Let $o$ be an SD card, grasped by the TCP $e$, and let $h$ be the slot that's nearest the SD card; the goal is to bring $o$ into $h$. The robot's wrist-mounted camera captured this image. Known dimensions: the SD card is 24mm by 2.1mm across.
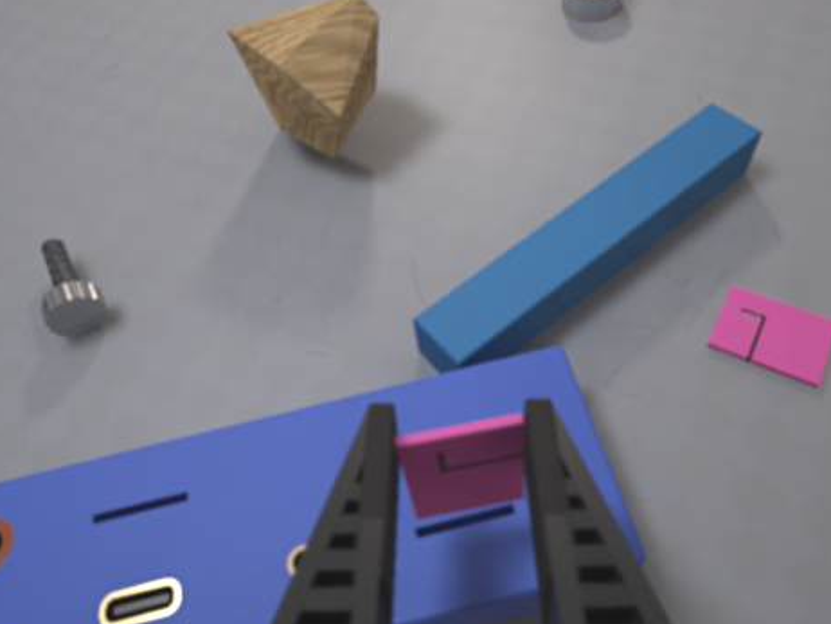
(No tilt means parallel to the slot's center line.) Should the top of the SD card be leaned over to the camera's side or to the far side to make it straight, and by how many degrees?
To the camera's side, 7 degrees.
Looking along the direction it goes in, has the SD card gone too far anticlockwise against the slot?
No
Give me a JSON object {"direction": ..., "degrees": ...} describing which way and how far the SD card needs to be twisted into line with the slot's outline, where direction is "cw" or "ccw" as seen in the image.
{"direction": "ccw", "degrees": 3}
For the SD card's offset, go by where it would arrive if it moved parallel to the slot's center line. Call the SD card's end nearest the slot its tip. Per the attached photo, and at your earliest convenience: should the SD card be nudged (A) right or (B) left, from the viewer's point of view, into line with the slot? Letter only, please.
B
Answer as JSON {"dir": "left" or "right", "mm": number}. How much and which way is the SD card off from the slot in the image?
{"dir": "right", "mm": 1.6}
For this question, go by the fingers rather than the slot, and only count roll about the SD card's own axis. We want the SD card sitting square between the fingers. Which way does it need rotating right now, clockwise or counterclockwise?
It needs rotating clockwise, by 9°.
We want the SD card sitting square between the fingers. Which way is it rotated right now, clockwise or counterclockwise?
Right now it's rotated counterclockwise, by 9°.
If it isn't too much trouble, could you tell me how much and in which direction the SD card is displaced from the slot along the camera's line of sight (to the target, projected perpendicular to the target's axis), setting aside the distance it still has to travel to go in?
1.5 mm toward the camera
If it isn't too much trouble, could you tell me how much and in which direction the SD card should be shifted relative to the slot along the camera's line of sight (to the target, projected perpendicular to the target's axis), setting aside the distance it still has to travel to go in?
1.5 mm away from the camera
